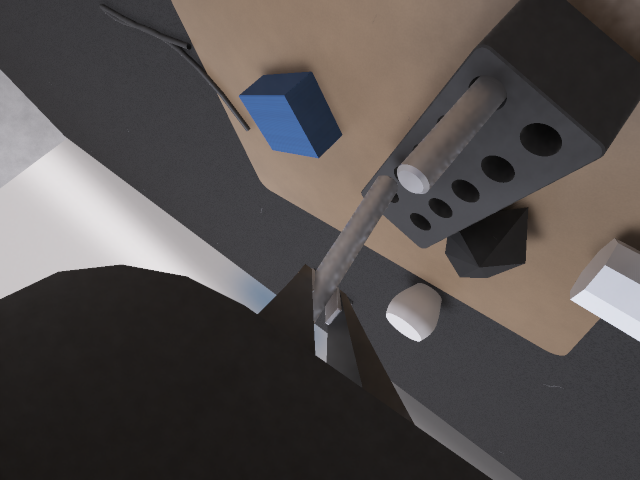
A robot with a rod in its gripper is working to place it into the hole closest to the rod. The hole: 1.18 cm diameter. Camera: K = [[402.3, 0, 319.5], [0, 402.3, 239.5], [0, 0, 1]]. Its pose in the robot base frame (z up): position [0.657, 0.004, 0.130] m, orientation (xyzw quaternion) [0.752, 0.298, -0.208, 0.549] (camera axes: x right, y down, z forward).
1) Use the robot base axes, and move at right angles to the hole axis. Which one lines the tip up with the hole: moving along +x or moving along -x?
+x
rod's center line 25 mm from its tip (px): [358, 228]
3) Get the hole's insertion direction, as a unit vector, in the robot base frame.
[0.00, 0.00, -1.00]
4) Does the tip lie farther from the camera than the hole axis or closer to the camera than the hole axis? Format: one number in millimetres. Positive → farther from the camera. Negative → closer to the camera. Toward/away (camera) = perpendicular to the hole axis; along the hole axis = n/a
-6
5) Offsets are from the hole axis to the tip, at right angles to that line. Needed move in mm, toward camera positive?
-6 mm
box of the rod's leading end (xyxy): [380, 175, 397, 188]
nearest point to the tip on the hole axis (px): [391, 193]
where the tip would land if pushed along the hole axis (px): [403, 165]
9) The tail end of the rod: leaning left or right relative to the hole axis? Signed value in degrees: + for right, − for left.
8
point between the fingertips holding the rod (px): [320, 284]
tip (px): [388, 181]
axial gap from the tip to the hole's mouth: 10 mm
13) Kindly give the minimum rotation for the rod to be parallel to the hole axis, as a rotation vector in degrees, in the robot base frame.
[2, -8, 0]
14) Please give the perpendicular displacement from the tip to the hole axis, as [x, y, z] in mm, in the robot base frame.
[4.2, -5.4, 0.0]
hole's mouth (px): [405, 177]
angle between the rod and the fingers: 59 deg
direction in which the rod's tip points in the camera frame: [0.53, -0.78, 0.33]
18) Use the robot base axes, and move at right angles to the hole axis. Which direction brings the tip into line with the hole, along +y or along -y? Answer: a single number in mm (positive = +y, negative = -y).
-5
